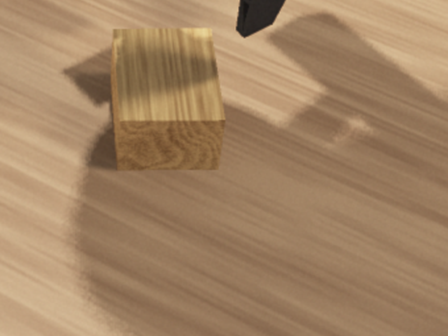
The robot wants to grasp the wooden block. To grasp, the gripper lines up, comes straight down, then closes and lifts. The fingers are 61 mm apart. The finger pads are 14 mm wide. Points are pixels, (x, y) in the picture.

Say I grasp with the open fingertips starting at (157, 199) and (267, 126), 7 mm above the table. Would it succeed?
No
